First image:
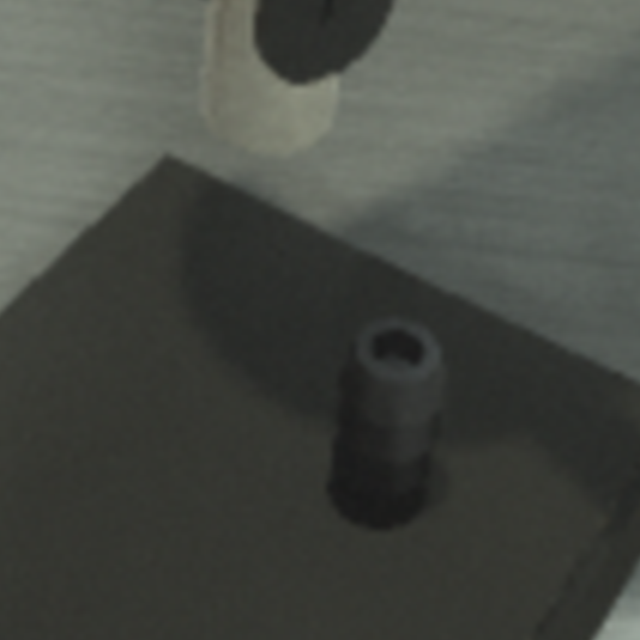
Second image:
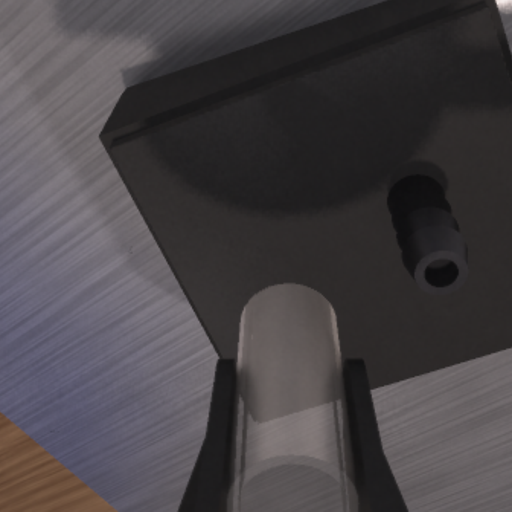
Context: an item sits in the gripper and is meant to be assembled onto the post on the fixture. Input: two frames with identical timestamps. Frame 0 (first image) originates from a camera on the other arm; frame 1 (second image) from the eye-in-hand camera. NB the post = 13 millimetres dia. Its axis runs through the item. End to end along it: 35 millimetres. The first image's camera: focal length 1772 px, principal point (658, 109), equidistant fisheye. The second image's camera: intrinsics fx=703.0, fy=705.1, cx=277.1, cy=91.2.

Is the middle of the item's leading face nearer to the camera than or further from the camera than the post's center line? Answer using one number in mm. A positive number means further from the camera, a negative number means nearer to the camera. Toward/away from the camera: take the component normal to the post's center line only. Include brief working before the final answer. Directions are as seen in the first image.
The first image: leading end at (266, 112), post at (397, 349)
The second image: leading end at (288, 323), post at (441, 273)
Let g be the gap along the axis, d the offset away from the first image's camera, and s the offset to the right in the first image
s ≈ -18.8 mm
In the first image it looks 25.5 mm out along the axis: 0.68 g + 0.73 d + 0.05 s = 25.5
In the second image it looks 0.6 mm out along the axis: 0.62 g - 0.69 d - 0.37 s = 0.6
Solving: g = 14.8 mm, d = 22.5 mm
Answer: 22.5
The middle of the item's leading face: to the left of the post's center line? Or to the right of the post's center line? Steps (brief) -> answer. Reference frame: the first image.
Leading end at (266, 112), post at (397, 349)
Gap along the axis ≈ 14.8 mm
Pushed straight on, it lands at (259, 202)
Its miss has a component of 152.8 px to the left
Scale that way ≈ 8.15 px/mm
Offset = 152.8 / 8.15 = 18.7 mm
Answer: left
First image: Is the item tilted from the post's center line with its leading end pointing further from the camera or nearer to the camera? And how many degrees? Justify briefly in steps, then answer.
If it were straight, the item would be seen about 50° from end-on
It's seen about 51° from end-on
Its back end leans 51 - 50 = 1° further from the camera, so its leading end points nearer to the camera
Answer: 1° nearer
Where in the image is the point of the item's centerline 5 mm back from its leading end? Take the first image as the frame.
(270, 79)
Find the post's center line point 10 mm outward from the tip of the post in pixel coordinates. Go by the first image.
(406, 290)
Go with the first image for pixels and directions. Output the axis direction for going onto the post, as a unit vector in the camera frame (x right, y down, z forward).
[-0.20, 0.76, 0.62]
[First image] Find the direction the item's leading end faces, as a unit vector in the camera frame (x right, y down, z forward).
[-0.23, 0.77, 0.59]
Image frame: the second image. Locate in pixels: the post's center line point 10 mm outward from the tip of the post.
(453, 308)
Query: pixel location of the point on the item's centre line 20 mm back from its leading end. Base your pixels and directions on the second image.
(290, 414)
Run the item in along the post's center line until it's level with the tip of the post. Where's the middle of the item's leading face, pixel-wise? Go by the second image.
(287, 269)
